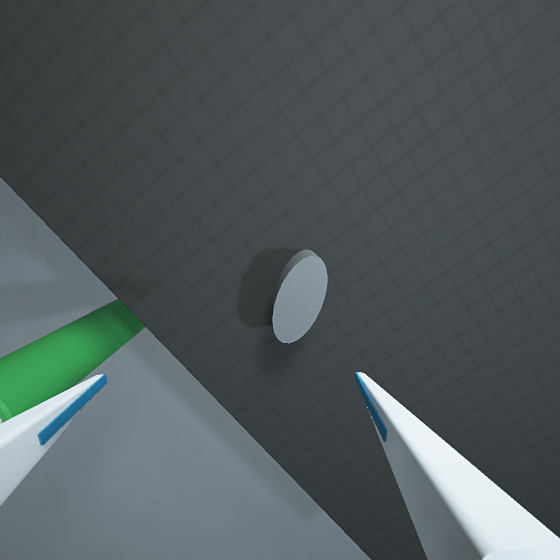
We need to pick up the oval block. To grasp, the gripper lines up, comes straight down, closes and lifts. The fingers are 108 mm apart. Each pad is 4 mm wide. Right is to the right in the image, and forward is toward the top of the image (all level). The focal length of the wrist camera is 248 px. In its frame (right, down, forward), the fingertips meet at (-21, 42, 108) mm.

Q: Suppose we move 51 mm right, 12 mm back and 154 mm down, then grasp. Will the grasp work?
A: Yes.
